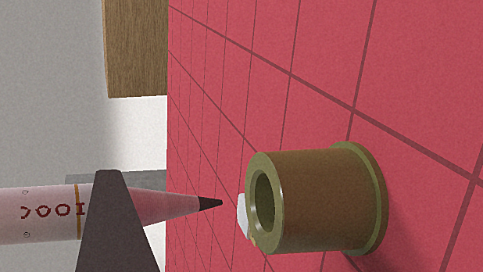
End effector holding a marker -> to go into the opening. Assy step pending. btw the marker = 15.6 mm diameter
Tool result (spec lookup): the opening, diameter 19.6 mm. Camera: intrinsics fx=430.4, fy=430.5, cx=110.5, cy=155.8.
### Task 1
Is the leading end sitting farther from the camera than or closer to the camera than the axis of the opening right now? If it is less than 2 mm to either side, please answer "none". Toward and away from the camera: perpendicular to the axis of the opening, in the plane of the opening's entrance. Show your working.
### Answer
Leading end at (221,202), opening at (261,202)
Gap along the axis ≈ 17.2 mm
Pushed straight in, it lands at (279,199)
Its miss has a component of 18.2 px closer to the camera
Scale that way ≈ 1.22 px/mm
Offset = 18.2 / 1.22 = 14.9 mm
=> closer
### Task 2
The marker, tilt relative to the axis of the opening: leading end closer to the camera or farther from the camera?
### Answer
farther
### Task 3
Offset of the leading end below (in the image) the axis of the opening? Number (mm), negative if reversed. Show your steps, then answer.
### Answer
Leading end at (221,202), opening at (261,202)
Gap along the axis ≈ 17.2 mm
Pushed straight in, it lands at (279,199)
Its miss has a component of 2.7 px up in the image
Scale that way ≈ 3.23 px/mm
Offset = 2.7 / 3.23 = 0.8 mm
=> -0.8
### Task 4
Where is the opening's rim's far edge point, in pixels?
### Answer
(251,203)
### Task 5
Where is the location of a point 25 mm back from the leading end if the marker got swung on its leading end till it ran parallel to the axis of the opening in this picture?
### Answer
(136,207)
